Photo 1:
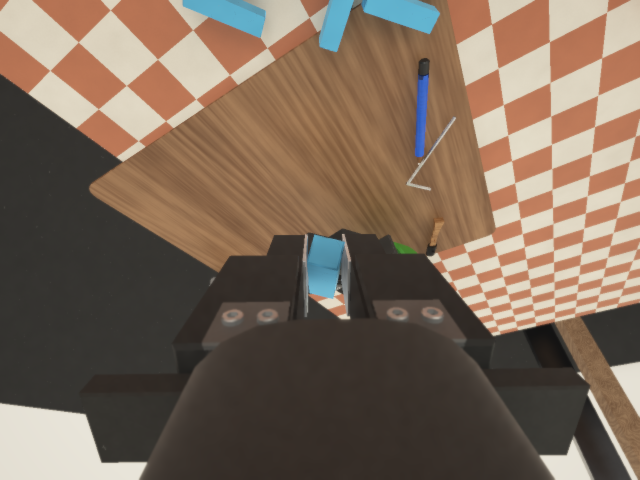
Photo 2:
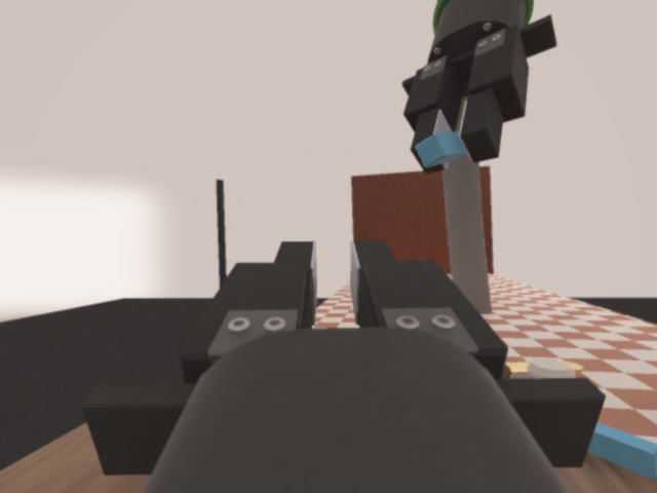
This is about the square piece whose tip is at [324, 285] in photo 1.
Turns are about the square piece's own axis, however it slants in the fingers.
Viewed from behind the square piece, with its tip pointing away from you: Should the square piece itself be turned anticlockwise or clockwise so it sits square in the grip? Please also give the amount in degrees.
15.3° anticlockwise
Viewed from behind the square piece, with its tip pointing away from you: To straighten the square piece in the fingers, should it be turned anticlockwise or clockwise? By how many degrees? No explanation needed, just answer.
15.3° anticlockwise
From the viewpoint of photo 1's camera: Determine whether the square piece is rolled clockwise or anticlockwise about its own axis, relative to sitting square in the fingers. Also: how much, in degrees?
15.3° clockwise
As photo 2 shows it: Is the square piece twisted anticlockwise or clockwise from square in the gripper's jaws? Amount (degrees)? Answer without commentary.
15.3° anticlockwise
